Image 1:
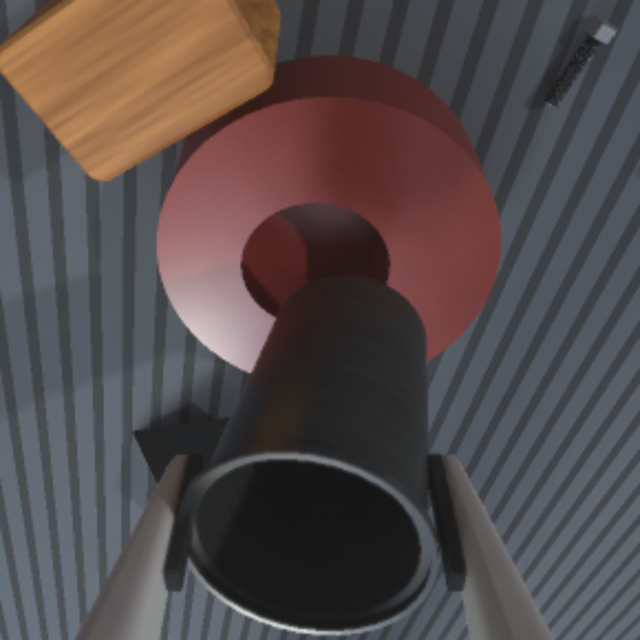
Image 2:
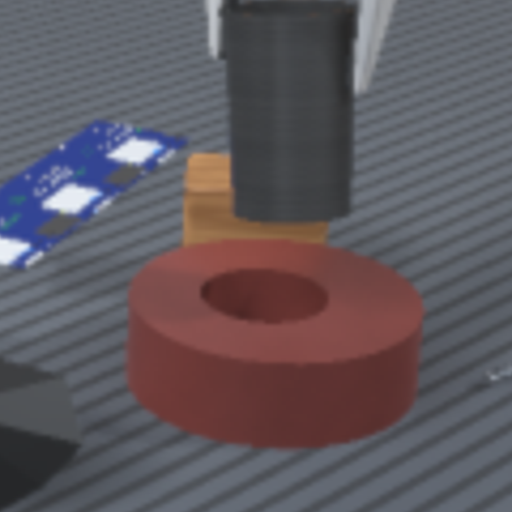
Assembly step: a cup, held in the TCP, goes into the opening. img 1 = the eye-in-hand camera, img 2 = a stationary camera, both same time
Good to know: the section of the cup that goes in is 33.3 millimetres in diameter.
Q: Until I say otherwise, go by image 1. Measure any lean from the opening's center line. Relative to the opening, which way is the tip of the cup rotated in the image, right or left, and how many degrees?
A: Right, 9 degrees
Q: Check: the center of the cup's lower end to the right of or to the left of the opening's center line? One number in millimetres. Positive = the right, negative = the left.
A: 7.3
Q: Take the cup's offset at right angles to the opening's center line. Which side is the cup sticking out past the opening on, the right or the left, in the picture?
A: right
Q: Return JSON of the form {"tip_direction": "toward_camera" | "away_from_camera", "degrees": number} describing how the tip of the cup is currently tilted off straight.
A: {"tip_direction": "away_from_camera", "degrees": 8}
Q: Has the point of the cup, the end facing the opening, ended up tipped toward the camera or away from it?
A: Away from it
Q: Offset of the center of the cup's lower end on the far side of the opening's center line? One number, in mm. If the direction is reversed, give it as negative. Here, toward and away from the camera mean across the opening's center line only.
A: 0.7
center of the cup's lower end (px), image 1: (349, 343)
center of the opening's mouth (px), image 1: (315, 269)
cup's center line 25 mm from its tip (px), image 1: (333, 416)
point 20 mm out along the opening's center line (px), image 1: (315, 320)
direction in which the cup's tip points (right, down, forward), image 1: [0.15, -0.55, 0.82]
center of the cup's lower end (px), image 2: (292, 211)
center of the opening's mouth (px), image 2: (264, 295)
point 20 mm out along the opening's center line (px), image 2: (268, 230)
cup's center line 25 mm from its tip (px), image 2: (290, 122)
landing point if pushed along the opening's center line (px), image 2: (286, 302)
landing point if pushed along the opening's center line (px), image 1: (345, 271)
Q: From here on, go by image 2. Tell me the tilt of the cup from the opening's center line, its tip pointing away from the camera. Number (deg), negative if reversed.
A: -11
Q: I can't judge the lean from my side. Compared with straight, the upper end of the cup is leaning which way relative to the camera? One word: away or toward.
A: away
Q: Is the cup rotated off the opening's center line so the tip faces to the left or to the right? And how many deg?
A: right, 5 degrees
